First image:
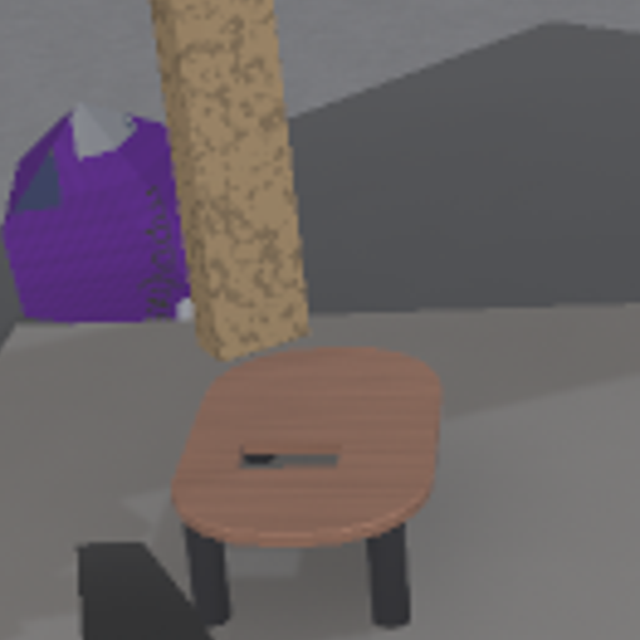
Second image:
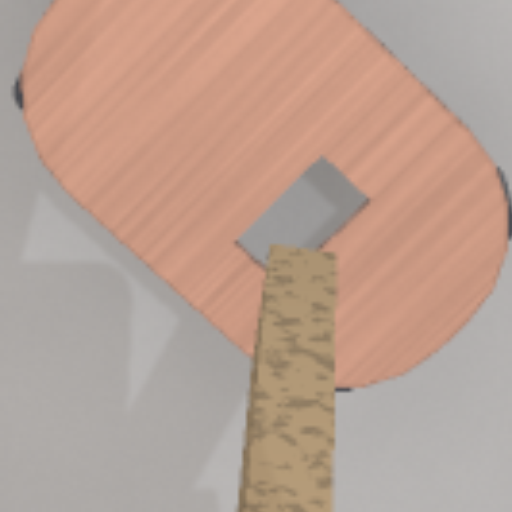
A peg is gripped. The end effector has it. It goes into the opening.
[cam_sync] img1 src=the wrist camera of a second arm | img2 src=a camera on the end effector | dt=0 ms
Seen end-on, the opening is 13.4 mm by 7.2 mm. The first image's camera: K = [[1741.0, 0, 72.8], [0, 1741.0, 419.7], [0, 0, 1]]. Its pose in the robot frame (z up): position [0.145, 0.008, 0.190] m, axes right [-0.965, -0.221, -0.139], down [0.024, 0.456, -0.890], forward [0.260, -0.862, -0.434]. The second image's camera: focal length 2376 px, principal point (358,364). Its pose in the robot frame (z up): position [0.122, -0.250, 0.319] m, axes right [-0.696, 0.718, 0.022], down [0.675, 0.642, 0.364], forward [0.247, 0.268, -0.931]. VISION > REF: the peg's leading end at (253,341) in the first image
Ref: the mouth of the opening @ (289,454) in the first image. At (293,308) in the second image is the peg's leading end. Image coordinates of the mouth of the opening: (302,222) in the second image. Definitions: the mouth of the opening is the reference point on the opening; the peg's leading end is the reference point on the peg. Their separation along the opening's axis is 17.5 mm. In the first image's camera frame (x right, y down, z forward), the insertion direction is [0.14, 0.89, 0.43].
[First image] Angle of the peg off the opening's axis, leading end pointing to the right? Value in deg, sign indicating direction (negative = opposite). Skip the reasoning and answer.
1

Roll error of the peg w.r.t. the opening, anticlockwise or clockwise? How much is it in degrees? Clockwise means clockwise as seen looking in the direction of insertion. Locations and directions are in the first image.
anticlockwise, 36°

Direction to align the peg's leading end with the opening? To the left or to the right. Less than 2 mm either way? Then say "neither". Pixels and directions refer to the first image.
right

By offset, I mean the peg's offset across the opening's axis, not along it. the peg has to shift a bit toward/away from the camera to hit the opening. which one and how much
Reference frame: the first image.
away, 1.2 mm

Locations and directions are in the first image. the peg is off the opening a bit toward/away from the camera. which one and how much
toward, 1.2 mm
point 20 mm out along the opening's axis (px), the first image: (276,317)
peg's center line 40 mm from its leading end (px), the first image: (215,35)
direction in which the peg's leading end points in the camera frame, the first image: [0.16, 0.89, 0.42]
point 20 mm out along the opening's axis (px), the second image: (302,285)
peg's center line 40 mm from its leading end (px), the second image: (283,479)
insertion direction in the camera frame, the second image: [-0.02, -0.36, 0.93]
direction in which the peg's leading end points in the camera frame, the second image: [0.00, -0.37, 0.93]
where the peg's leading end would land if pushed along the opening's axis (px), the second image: (294,251)
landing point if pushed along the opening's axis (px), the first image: (266,461)

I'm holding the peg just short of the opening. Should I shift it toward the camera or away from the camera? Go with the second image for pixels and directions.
I should shift it toward the camera.

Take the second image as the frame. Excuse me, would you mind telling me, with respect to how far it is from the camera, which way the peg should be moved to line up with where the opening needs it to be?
Nearer the camera
